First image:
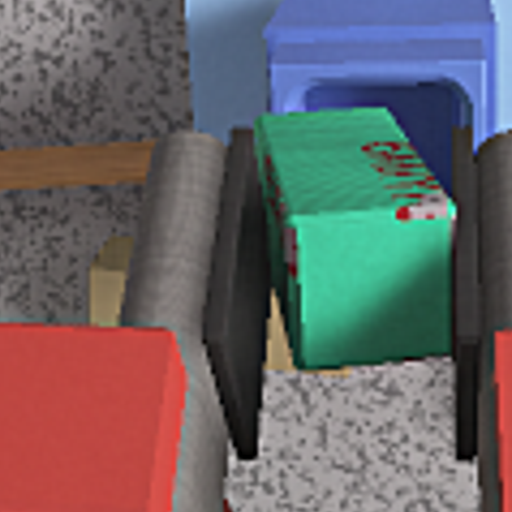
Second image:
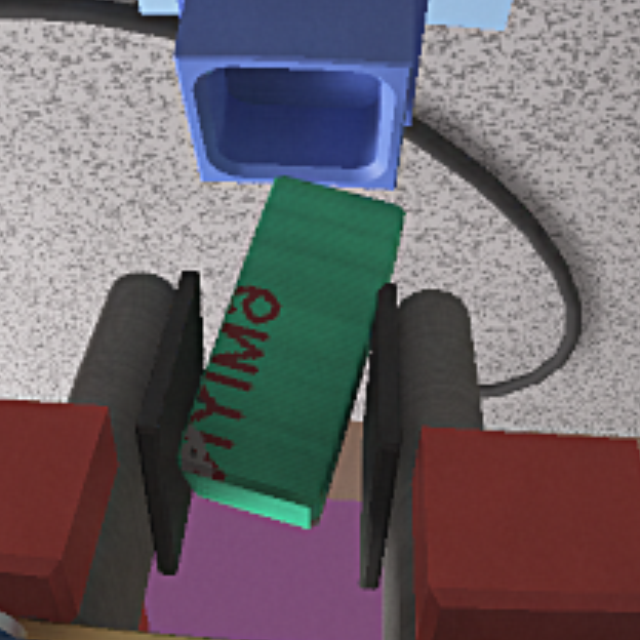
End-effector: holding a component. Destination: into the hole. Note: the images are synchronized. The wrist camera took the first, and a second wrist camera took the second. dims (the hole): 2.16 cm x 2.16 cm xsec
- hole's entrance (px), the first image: [380, 167]
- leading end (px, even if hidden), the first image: [322, 172]
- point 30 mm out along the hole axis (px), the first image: [368, 257]
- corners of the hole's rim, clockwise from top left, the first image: [292, 88], [461, 84], [465, 242], [302, 245]
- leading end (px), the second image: [339, 218]
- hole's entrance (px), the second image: [294, 129]
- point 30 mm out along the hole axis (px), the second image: [274, 347]
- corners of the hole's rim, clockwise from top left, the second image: [201, 73], [385, 81], [375, 179], [219, 171]
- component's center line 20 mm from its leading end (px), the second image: [292, 363]
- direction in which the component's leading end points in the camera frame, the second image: [0.28, -0.91, 0.29]
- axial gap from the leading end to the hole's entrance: 1.10 cm
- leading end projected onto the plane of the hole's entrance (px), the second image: [344, 146]
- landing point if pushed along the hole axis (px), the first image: [329, 144]

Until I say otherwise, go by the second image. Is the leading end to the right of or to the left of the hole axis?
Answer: right

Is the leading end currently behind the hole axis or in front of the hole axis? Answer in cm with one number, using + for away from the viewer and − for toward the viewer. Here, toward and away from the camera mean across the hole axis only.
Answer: 0.29

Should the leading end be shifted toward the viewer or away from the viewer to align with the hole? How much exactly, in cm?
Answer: 0.29 cm toward

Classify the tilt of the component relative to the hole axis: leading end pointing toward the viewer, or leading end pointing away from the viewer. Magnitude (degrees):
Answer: 1.2° toward
